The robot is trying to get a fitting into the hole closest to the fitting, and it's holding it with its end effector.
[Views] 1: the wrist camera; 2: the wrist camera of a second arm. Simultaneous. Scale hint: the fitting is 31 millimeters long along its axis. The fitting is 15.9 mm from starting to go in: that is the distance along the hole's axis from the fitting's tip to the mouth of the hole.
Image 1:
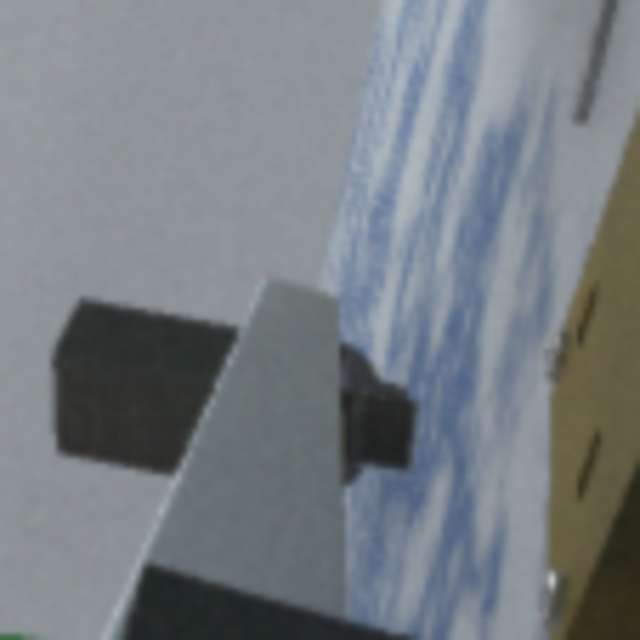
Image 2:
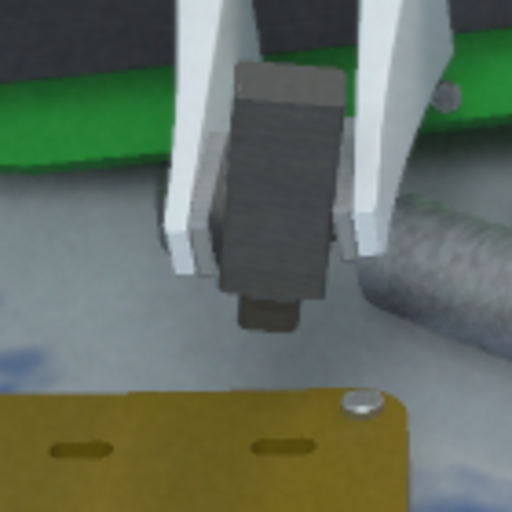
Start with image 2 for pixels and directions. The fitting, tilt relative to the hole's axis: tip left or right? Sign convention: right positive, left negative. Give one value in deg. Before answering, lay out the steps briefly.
Tip at [267, 324]
30 mm back along its center line: [288, 94]
If it were straight, that would be at [247, 84]
The difference has a component of 39.9 px right
At about 9.11 px/mm, that's 39.9 / 9.11 = 4.4 mm
Its tail end leans asin(4.4 / 30) = 8° that way, so its tip points left
=> -8
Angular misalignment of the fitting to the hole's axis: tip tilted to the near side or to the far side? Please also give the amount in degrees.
far side, 6 deg
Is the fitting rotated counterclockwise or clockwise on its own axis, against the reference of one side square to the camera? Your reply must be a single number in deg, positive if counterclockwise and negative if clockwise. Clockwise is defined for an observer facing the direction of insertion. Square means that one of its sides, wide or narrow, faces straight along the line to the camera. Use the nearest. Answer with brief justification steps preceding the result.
Across its tip, its midline runs from [236, 322] to [298, 326]
Square to the camera, that would run from [236, 321] to [298, 327]
So it's rolled about 2° counterclockwise
=> 2
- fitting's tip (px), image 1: [414, 436]
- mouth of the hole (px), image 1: [587, 468]
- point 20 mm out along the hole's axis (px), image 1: [368, 423]
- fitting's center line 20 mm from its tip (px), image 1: [191, 399]
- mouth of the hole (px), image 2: [283, 446]
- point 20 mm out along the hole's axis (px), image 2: [270, 298]
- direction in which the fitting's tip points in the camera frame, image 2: [-0.16, 0.92, 0.36]
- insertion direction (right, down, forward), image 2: [0.01, 0.95, 0.30]
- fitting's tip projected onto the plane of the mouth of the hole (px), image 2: [278, 441]
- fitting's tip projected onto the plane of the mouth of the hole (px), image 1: [589, 472]
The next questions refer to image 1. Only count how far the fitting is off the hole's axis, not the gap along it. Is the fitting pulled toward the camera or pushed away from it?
pulled
